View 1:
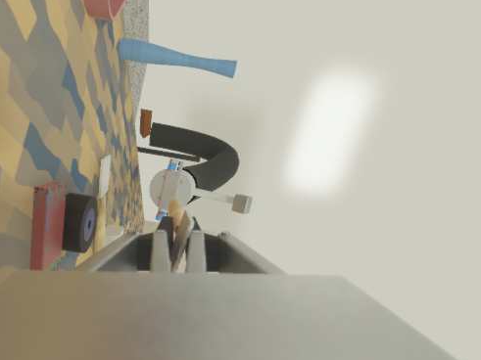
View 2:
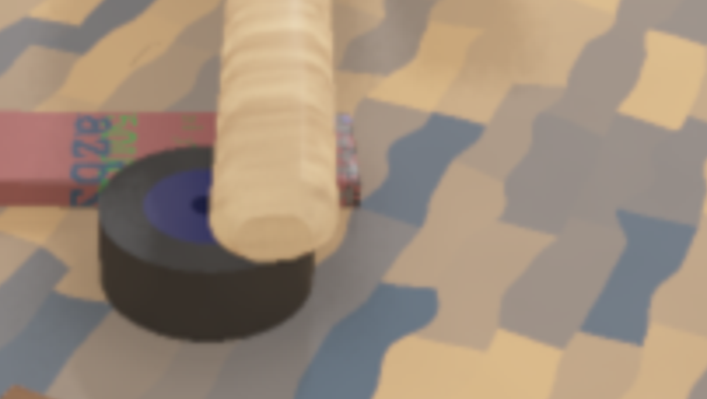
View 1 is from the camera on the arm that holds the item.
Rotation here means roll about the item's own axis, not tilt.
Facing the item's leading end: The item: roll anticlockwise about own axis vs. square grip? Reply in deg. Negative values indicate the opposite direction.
19

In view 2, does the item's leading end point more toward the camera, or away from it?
Toward

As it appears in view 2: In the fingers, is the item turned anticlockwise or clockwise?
Anticlockwise
